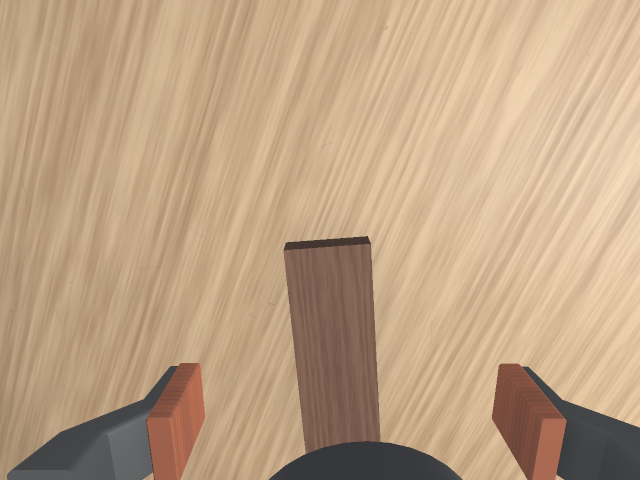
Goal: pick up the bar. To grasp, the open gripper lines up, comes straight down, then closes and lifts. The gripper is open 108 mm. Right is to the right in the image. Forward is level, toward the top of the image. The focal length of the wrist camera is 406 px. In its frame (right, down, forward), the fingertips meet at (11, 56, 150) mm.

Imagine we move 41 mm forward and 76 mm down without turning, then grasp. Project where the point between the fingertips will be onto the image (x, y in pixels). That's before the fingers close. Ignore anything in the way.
(340, 231)

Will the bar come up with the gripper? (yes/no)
yes

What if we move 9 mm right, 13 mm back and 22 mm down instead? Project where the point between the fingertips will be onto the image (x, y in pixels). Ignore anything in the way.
(366, 384)

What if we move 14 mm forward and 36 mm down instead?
(344, 314)

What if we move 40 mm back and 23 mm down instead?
(343, 437)

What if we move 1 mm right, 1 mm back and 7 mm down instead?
(350, 383)

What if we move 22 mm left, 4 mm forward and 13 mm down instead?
(290, 361)

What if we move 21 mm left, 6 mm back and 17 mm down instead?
(294, 377)

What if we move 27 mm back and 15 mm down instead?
(345, 425)

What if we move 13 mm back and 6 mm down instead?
(347, 410)
